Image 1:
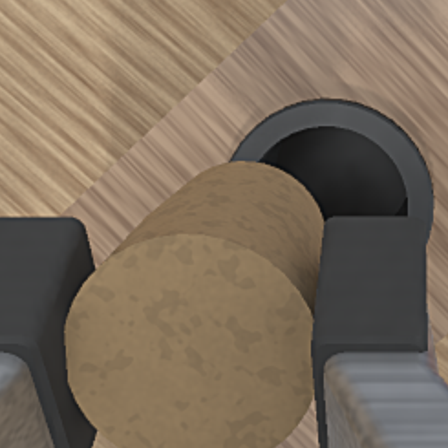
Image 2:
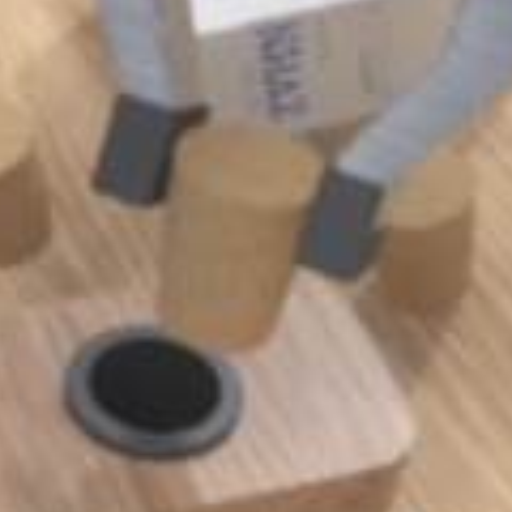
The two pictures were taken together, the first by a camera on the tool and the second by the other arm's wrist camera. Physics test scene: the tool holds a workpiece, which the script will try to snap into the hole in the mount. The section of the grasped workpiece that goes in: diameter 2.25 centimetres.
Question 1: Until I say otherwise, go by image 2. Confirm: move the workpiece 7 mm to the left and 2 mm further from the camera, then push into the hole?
No. Swing the workpiece's rear end 8° nearer to the camera, pivoting on its leading end. Then make that move, and guide it straight in.
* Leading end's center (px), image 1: (245, 238)
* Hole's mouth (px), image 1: (326, 207)
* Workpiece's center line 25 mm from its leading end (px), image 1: (202, 333)
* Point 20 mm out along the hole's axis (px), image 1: (310, 241)
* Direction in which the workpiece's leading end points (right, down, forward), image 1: [0.00, -0.20, 0.98]
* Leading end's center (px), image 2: (214, 317)
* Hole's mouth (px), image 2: (155, 384)
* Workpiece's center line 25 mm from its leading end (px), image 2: (245, 188)
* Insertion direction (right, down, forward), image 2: [-0.23, 0.73, 0.65]
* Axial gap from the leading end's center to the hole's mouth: 20 mm
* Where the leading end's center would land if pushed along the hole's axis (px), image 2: (197, 402)
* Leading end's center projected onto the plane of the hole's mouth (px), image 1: (271, 204)
